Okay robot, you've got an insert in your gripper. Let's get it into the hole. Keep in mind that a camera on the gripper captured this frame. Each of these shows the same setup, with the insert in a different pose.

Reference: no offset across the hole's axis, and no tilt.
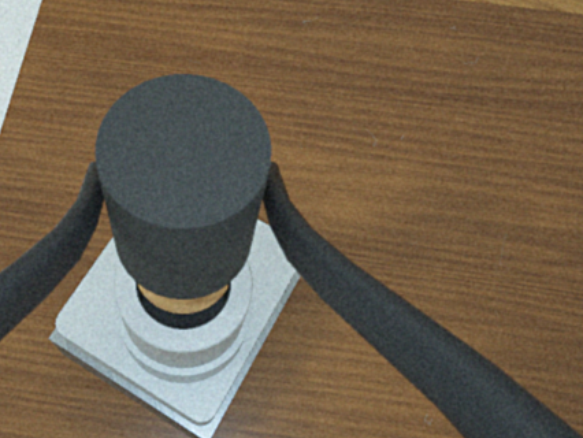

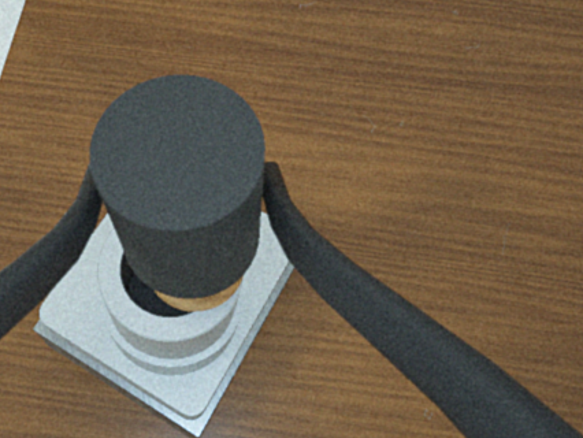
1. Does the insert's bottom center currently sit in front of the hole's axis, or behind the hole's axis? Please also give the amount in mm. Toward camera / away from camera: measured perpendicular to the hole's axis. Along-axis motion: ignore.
in front, 0.2 mm
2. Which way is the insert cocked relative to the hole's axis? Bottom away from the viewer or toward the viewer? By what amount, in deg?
away, 0.5°

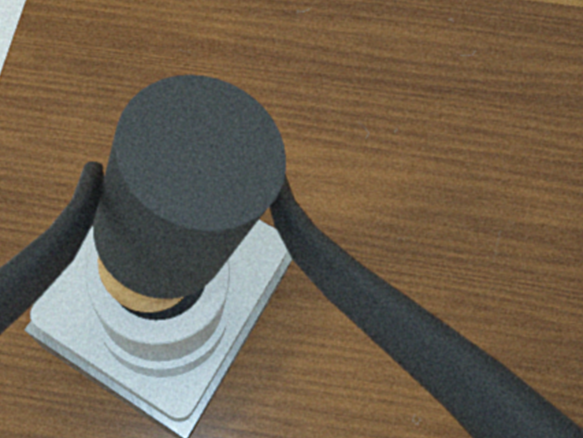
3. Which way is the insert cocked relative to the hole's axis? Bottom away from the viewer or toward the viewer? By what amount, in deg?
away, 2.1°

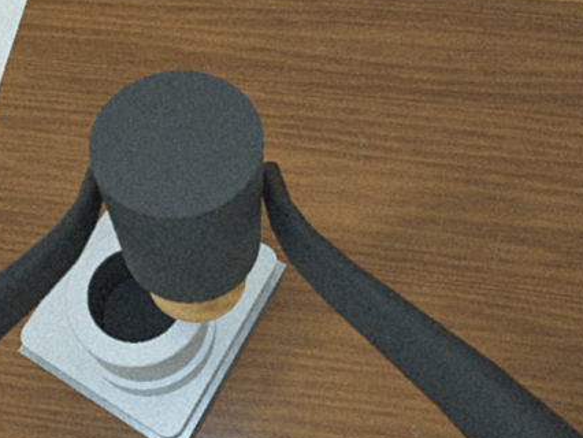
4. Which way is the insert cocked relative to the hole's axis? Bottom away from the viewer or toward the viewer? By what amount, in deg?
toward, 3.9°

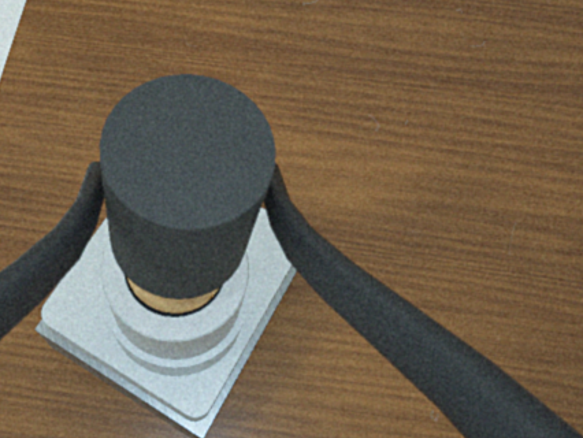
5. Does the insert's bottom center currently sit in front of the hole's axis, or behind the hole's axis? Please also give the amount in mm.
0.0 mm
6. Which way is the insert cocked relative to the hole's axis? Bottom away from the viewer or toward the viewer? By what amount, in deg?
away, 0.3°

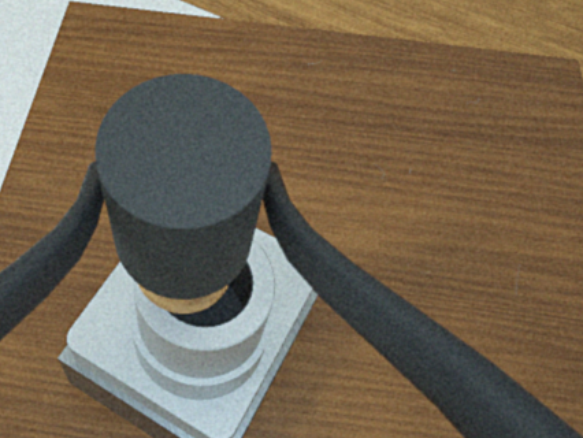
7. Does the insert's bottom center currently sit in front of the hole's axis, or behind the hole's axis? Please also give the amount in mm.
in front, 0.7 mm
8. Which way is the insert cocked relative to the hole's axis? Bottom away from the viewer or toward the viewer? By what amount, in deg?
away, 7.5°

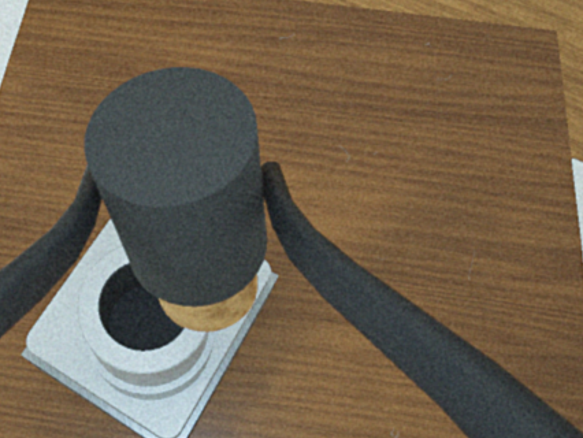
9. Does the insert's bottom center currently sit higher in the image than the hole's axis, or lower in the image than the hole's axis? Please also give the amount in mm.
lower, 1.3 mm
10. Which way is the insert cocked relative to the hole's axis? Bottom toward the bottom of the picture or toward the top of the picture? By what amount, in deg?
down, 7.5°

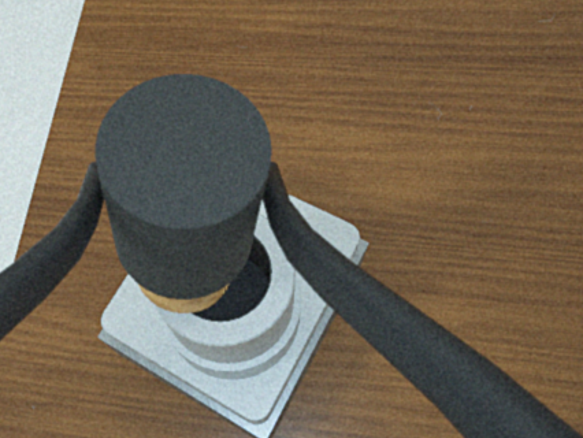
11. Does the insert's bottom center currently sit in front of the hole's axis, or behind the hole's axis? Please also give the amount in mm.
behind, 3.5 mm
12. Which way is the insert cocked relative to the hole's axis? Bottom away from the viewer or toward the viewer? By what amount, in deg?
away, 2.7°
